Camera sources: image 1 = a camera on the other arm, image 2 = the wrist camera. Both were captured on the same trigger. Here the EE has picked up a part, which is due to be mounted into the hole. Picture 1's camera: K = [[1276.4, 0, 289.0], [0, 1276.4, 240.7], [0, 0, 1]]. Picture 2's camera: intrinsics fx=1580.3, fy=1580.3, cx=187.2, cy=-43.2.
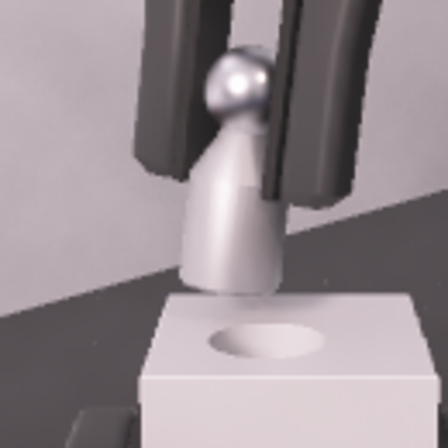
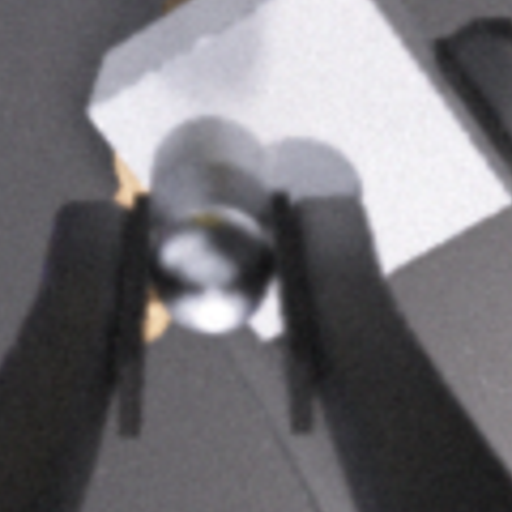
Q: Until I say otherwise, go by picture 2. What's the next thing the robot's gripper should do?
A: Tilt the part's back end 3.9° left and 5.9° farther from the camera, pivoting on its leading end. Shift the part 9.6 mm right and 4.1 mm farther from the camera. Then guide it straight in.
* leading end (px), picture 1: (229, 284)
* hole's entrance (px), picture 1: (267, 340)
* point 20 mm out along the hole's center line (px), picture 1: (266, 171)
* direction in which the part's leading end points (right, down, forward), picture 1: [-0.12, 0.98, 0.19]
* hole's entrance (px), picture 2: (299, 194)
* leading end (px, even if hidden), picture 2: (209, 170)
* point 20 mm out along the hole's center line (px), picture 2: (296, 294)
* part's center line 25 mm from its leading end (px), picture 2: (212, 274)
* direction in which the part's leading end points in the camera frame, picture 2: [0.01, -0.24, 0.97]
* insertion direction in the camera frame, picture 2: [0.08, -0.33, 0.94]
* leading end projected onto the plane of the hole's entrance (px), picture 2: (212, 151)
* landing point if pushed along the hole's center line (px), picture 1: (229, 317)

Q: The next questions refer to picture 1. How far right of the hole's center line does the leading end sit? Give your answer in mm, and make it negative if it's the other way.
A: -4.6

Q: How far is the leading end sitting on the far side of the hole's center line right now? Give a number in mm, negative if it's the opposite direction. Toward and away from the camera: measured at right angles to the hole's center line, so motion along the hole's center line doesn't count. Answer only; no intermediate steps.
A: 9.4

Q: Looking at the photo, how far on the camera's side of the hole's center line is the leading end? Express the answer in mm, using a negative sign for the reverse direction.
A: -9.4
